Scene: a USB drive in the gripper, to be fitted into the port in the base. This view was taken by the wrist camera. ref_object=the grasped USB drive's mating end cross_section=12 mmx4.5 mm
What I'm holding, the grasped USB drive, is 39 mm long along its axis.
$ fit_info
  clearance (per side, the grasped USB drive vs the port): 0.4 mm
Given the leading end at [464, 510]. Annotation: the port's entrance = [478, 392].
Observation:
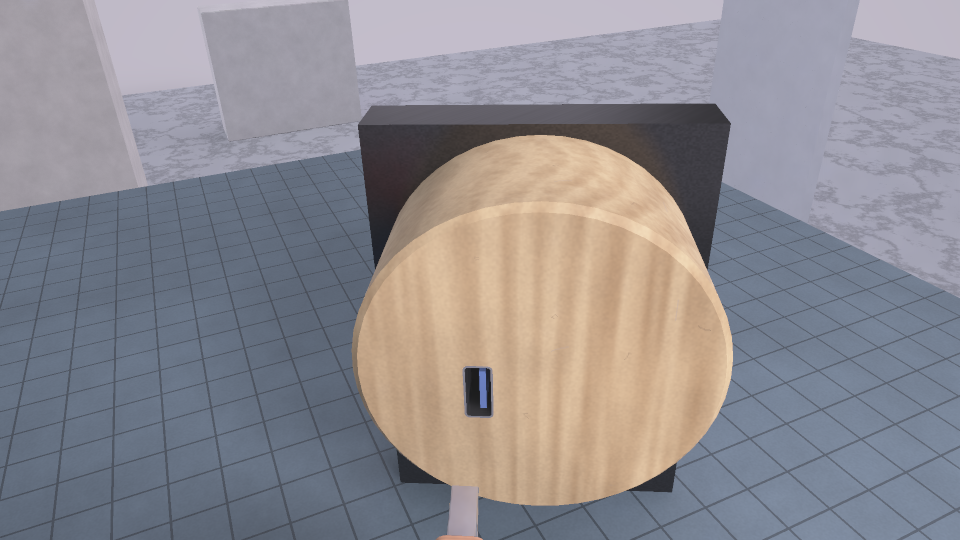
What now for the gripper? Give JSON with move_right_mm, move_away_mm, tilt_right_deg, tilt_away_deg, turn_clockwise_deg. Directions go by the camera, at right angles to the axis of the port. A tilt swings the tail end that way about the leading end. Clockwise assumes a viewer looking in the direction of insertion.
{"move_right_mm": 0.0, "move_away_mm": 0.0, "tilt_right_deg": -2, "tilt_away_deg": 1, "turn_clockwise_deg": -3}

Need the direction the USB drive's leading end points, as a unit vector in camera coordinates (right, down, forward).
[0.04, -0.48, 0.87]

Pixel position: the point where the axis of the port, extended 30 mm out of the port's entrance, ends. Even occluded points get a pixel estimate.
[465, 508]

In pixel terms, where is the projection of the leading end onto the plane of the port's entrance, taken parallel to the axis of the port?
[478, 392]
